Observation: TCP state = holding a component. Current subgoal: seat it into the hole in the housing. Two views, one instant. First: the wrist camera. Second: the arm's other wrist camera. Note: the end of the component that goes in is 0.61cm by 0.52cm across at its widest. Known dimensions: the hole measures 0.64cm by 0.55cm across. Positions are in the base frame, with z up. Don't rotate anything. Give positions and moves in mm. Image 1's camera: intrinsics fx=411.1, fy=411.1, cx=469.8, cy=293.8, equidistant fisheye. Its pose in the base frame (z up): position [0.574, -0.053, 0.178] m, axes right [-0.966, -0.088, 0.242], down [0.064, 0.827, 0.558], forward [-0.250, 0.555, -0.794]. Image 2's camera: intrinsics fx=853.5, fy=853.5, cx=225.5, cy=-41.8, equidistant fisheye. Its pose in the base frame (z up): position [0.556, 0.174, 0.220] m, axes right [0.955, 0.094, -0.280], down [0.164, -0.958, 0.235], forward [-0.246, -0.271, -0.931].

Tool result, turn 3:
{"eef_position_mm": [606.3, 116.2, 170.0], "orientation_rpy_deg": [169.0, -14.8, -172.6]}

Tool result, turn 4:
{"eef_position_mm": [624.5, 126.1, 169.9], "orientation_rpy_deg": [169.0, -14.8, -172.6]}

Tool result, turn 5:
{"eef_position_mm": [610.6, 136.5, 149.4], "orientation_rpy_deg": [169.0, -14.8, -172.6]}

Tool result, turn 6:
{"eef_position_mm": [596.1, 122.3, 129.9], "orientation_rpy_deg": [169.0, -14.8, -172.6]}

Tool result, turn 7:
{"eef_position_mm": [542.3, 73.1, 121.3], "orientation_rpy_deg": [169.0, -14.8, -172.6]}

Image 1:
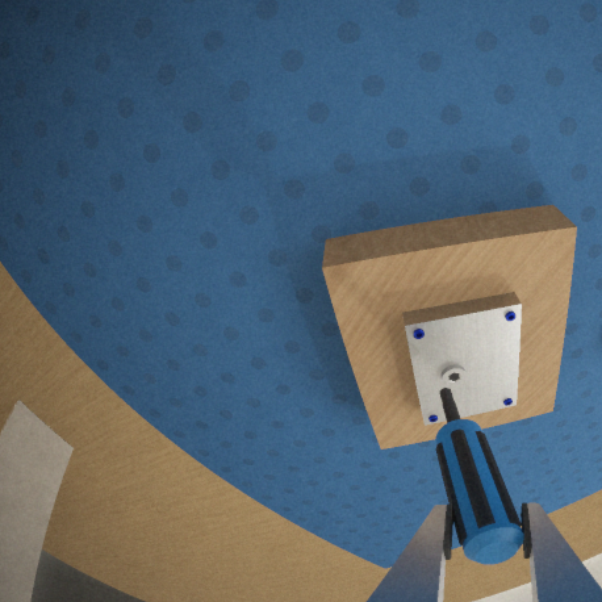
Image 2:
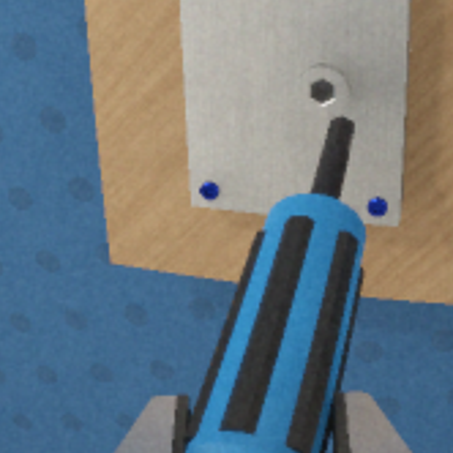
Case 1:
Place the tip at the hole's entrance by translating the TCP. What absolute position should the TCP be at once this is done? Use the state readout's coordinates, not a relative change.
[535.4, 75.2, 110.6]

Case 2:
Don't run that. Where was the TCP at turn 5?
[610.6, 136.5, 149.4]
